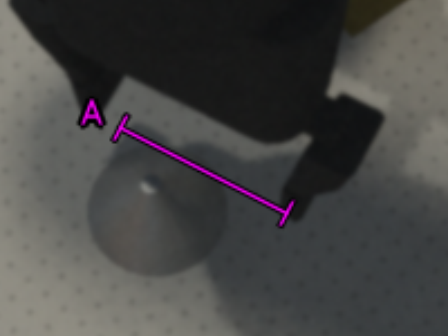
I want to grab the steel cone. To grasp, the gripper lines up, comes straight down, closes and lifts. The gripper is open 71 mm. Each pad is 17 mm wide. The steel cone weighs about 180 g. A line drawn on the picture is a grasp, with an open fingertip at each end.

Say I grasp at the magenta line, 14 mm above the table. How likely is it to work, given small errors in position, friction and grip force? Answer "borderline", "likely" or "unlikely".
unlikely
